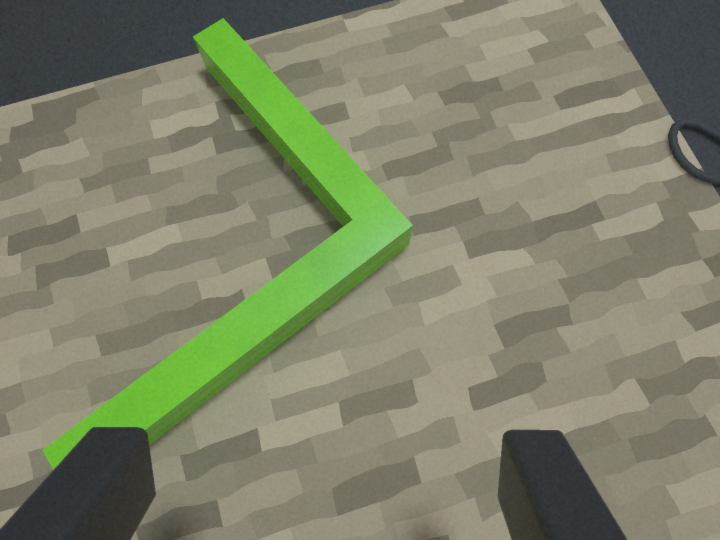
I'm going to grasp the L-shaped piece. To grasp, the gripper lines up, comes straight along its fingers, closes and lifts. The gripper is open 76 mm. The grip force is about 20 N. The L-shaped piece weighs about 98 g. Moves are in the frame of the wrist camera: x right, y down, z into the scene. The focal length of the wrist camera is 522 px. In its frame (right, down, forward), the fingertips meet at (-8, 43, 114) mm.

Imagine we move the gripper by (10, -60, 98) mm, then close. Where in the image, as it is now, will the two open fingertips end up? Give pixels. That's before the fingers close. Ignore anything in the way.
(272, 226) and (458, 226)

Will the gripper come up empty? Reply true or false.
true
